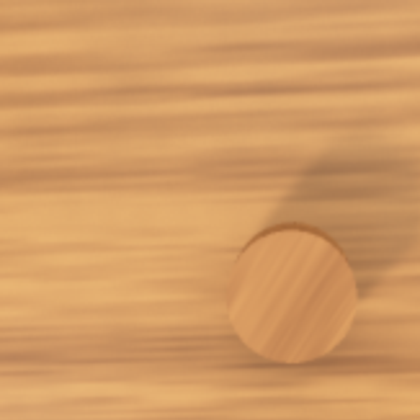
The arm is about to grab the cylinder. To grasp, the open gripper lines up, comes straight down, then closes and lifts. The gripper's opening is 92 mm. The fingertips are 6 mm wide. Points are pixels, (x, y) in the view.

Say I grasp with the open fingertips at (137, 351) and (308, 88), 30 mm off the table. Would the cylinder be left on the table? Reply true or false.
true
